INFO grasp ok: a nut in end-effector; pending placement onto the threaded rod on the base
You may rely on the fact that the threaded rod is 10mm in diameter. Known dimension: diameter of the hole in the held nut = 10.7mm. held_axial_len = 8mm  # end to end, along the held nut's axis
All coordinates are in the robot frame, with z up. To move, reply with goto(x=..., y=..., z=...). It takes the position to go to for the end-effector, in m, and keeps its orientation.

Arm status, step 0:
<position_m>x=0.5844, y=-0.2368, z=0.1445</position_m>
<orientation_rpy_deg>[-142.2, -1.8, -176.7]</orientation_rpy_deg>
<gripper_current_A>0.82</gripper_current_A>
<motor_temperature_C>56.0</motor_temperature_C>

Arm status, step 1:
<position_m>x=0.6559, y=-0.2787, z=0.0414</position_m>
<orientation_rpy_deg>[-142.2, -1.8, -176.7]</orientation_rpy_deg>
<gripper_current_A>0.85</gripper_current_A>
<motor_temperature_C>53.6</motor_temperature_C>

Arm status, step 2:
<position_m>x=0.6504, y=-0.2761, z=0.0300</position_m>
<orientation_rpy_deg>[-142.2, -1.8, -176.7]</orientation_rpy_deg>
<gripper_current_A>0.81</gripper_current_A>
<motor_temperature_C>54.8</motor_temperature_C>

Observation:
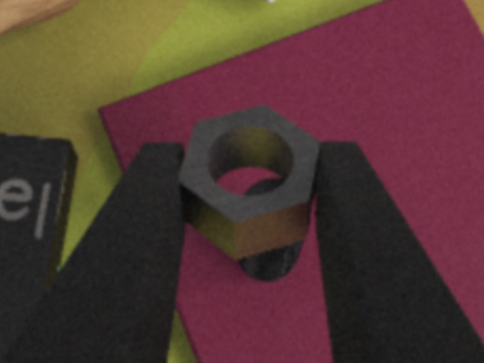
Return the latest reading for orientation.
[-142.2, -1.8, -176.7]
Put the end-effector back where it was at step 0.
goto(x=0.5844, y=-0.2368, z=0.1445)
